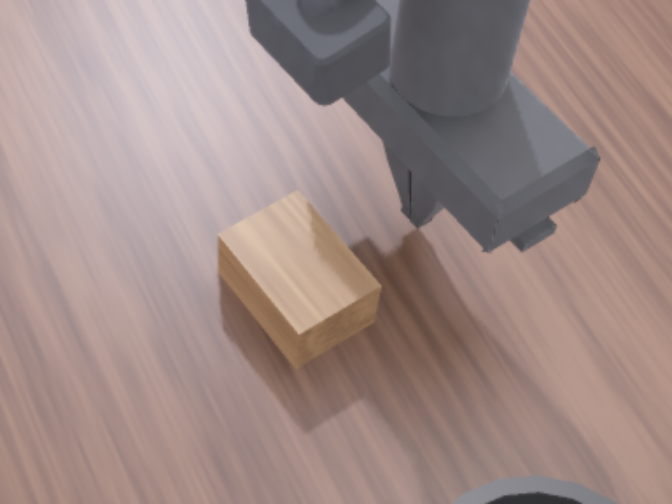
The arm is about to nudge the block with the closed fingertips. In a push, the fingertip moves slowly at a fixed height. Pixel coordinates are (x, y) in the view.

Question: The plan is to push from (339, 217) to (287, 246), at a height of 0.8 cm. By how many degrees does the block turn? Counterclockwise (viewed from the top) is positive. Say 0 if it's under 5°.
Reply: 14
